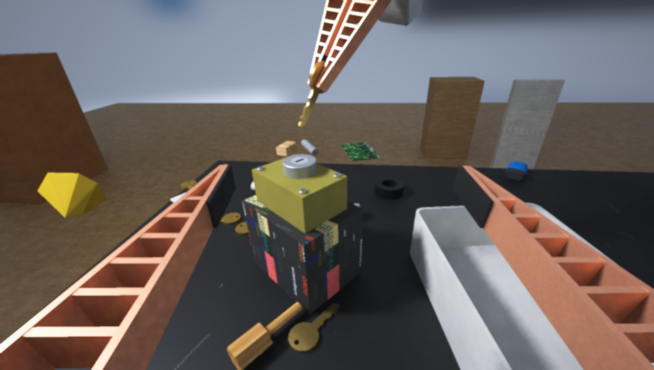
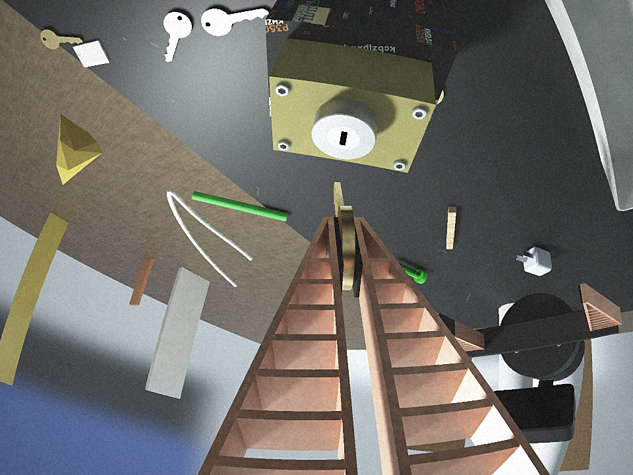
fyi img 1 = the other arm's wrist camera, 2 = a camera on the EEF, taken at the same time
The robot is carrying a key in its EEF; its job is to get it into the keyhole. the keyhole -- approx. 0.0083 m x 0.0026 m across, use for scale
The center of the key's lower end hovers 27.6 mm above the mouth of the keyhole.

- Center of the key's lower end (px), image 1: (299,126)
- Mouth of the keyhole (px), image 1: (299,160)
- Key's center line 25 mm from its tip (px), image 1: (313,94)
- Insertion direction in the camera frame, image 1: [0.03, 0.88, 0.47]
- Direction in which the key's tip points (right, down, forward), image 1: [-0.43, 0.89, 0.18]
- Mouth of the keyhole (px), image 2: (343,138)
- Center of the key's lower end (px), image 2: (336,188)
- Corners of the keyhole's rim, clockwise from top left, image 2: (341,131), (347,132), (345,145), (339,144)
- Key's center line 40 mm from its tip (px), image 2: (344,250)
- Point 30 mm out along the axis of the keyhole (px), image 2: (333,197)
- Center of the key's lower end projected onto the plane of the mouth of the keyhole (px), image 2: (345,134)
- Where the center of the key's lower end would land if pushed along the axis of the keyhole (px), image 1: (302,159)
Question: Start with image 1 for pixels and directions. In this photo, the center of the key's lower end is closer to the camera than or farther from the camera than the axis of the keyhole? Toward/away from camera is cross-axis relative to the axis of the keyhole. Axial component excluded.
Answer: Farther
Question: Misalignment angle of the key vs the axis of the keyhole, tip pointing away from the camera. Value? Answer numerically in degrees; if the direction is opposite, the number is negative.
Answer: -14
